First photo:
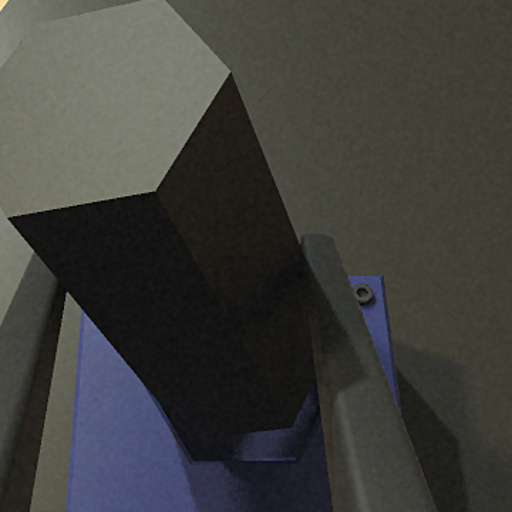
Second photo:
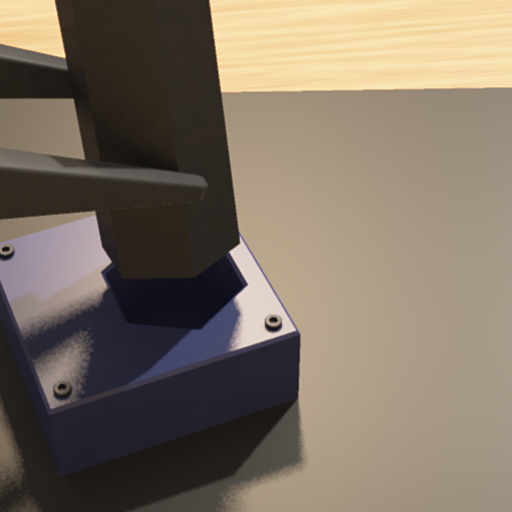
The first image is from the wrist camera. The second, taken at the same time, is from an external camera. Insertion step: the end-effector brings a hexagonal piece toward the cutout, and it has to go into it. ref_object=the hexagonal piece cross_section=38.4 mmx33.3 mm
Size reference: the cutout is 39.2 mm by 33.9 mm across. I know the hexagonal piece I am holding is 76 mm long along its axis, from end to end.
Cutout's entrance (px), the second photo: (173, 278)
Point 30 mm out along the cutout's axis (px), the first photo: (245, 305)
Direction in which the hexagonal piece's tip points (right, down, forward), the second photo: [0.15, 0.84, 0.53]
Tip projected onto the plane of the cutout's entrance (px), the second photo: (172, 275)
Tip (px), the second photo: (170, 245)
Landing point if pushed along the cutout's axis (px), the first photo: (236, 377)
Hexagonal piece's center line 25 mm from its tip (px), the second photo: (157, 162)
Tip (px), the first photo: (237, 351)
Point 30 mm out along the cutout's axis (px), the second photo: (168, 198)
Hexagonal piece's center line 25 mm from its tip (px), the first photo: (200, 288)
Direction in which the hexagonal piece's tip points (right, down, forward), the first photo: [0.28, 0.56, 0.78]

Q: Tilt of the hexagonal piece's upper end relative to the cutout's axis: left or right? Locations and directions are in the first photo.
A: Left

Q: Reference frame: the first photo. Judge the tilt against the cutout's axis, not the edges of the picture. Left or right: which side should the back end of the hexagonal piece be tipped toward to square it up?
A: Right
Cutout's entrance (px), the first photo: (242, 377)

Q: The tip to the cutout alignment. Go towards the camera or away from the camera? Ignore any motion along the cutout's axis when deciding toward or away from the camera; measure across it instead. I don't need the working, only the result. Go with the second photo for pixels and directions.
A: Towards
